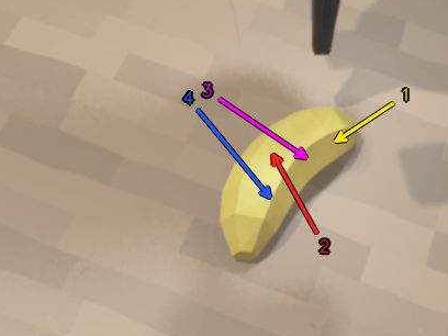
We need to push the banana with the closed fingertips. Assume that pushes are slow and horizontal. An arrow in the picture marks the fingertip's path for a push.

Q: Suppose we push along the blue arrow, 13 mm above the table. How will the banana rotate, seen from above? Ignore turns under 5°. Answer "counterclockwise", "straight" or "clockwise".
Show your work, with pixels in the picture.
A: The push goes from (198, 110) to (269, 196).
In the picture, it goes mostly down.
The center of mass is at (283, 167).
The push's line passes left of the center of mass.
Pushing down, left of the center of mass, turns it counterclockwise.
Answer: counterclockwise
